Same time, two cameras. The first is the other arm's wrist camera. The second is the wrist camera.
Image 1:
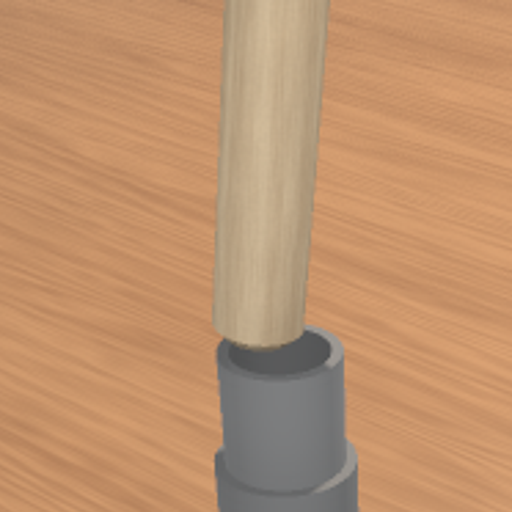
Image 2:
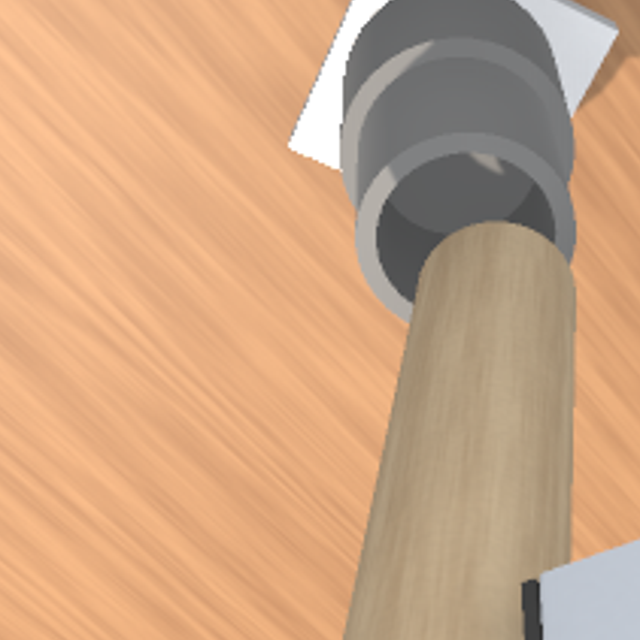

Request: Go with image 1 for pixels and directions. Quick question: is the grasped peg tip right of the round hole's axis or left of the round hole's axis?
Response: left

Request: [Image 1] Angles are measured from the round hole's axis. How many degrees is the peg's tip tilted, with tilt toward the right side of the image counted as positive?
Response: -6°

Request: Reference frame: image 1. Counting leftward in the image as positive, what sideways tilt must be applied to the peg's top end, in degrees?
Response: 6°

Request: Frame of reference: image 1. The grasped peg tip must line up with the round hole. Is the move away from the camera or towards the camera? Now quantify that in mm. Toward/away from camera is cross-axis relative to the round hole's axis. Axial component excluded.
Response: 4.7 mm towards

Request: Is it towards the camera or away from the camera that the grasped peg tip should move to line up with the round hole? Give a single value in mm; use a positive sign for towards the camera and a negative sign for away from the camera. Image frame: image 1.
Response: 4.7
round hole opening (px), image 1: (280, 350)
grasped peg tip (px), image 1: (257, 334)
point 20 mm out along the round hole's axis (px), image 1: (273, 239)
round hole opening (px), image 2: (465, 238)
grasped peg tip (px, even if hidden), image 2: (497, 287)
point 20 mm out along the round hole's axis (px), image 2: (475, 334)
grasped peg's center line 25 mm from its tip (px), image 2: (483, 408)
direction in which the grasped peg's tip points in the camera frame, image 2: [0.09, -0.57, 0.81]
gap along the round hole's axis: 0.8 mm
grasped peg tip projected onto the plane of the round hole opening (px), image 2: (496, 284)
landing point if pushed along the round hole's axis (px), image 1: (257, 339)

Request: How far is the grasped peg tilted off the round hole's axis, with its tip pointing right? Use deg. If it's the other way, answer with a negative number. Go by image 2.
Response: 6

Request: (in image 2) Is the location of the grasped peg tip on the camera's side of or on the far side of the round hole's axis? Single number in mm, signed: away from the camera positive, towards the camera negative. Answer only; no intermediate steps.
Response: 5.4

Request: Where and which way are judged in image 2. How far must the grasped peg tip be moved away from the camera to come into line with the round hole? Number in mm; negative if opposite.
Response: -5.4
